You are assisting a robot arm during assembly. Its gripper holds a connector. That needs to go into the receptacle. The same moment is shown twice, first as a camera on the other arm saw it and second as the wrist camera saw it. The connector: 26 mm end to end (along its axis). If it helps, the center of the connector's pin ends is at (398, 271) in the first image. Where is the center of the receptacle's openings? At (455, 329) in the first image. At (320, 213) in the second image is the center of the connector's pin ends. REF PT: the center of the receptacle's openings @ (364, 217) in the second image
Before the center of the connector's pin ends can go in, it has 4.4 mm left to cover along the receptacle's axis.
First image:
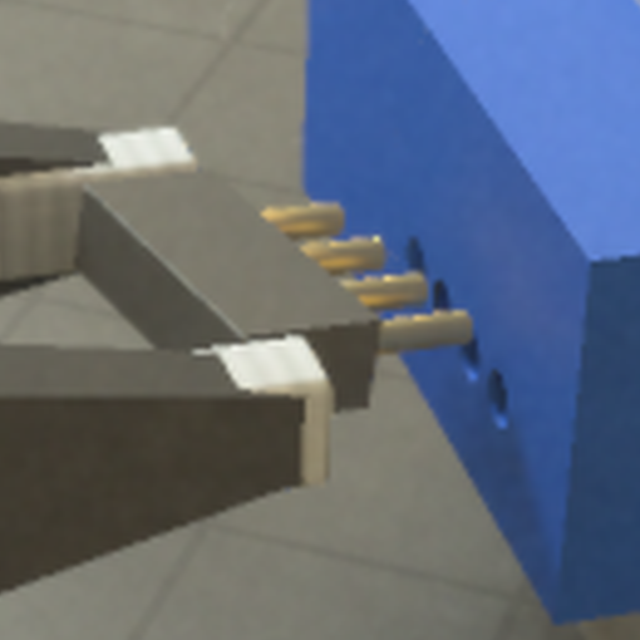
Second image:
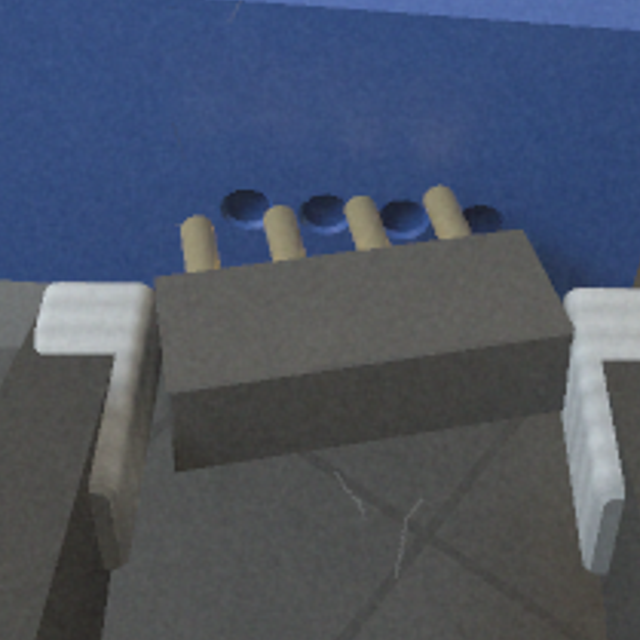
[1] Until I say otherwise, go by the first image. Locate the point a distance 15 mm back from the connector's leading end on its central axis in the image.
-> (261, 287)

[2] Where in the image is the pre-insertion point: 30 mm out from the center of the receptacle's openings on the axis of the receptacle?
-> (150, 370)

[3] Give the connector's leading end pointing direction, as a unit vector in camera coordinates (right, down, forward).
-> [0.90, -0.11, 0.42]

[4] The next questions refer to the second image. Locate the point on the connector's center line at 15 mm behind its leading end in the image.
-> (349, 312)

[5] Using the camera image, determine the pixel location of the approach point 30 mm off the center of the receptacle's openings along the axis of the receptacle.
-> (361, 464)

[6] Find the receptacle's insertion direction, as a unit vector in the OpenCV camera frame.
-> [0.00, -0.61, 0.79]

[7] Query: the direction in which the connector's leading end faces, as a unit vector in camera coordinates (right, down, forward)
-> [-0.21, -0.49, 0.85]

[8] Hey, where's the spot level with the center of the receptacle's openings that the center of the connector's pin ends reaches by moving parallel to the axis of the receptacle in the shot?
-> (321, 183)

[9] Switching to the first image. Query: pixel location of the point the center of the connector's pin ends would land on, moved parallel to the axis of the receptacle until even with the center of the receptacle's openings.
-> (442, 265)

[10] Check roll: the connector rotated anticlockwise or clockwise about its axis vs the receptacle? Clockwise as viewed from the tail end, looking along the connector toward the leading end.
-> Anticlockwise

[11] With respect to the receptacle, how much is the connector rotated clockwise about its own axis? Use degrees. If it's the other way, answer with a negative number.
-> -4

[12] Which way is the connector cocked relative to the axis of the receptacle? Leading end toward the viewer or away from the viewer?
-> Away

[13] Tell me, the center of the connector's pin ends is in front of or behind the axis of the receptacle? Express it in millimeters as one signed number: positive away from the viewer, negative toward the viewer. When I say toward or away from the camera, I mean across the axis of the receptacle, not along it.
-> 1.5

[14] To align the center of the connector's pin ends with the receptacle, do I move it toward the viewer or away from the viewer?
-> Toward
